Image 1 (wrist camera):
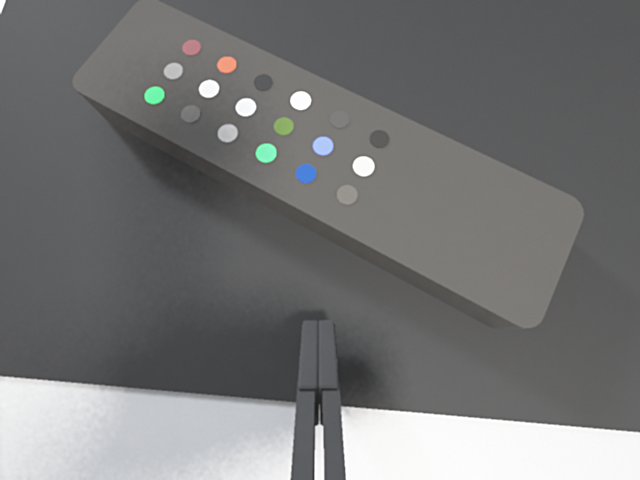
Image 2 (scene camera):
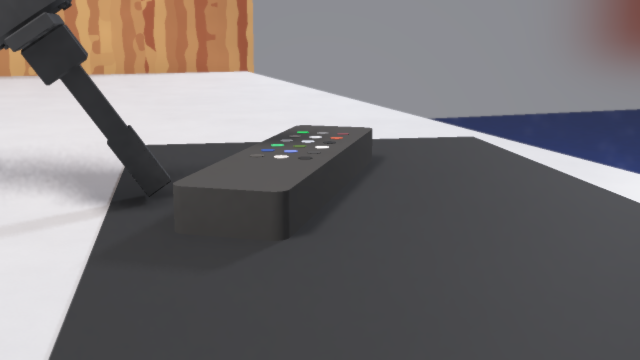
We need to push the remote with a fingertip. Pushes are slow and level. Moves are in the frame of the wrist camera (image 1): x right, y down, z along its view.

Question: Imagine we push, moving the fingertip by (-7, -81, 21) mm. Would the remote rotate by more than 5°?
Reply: No
